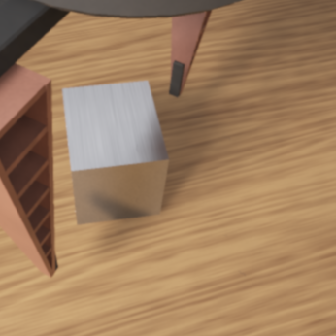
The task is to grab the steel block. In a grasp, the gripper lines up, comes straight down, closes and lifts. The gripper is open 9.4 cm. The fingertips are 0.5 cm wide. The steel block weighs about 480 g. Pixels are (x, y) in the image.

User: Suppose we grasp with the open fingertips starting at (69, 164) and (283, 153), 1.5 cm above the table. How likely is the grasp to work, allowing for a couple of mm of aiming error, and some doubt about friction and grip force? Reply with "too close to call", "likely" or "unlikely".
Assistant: too close to call
